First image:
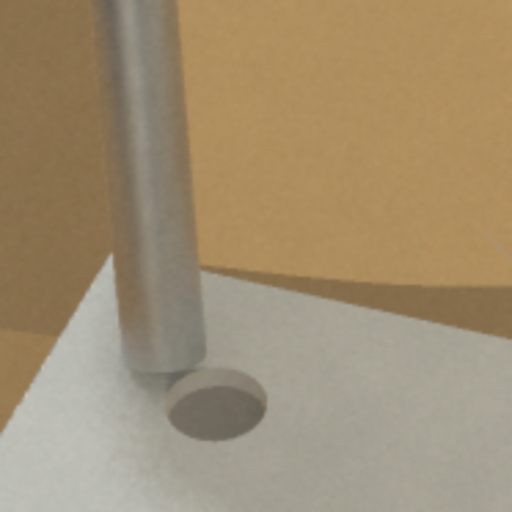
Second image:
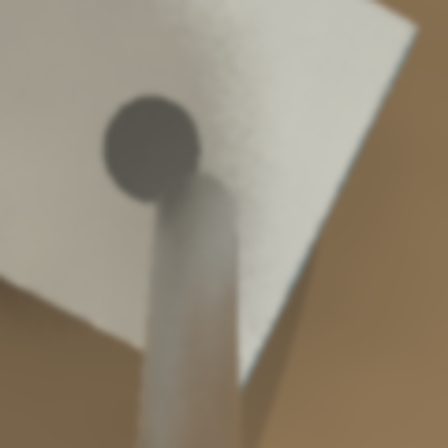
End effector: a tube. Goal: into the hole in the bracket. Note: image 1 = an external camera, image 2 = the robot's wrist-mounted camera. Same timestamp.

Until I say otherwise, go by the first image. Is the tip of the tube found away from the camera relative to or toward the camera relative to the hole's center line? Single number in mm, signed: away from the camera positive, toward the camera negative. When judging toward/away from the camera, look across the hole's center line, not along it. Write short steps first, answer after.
Tip at (164, 354), hole at (216, 404)
Gap along the axis ≈ 1.6 mm
Pushed straight in, it lands at (165, 365)
Its miss has a component of 43.2 px away from the camera
Scale that way ≈ 7.06 px/mm
Offset = 43.2 / 7.06 = 6.1 mm
Answer: 6.1
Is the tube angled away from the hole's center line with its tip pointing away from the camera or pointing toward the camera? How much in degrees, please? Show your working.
If it were straight, the tube would be seen about 46° from end-on
It's seen about 65° from end-on
Its tail end leans 65 - 46 = 19° away from the camera, so its tip points toward the camera
Answer: Toward, 19 deg
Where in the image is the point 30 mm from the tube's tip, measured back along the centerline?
(139, 76)
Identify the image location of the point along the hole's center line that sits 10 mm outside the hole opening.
(209, 331)
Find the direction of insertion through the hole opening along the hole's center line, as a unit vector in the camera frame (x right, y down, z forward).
[0.10, 0.80, 0.60]
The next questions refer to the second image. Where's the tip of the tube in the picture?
(196, 215)
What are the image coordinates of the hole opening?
(151, 149)
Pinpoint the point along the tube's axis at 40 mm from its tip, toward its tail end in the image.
(190, 394)
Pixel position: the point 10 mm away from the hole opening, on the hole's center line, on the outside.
(149, 150)
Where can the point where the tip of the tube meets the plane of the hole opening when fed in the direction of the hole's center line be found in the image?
(195, 214)
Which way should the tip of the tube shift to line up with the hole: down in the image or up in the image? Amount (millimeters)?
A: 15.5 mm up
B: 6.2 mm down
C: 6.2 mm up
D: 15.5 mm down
C
